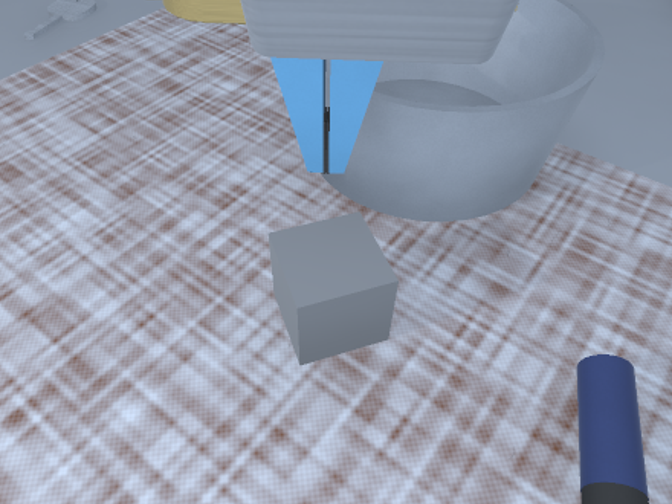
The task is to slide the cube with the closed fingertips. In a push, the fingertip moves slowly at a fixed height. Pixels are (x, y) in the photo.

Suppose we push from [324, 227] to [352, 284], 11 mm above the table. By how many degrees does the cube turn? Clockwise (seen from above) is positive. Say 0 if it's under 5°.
26
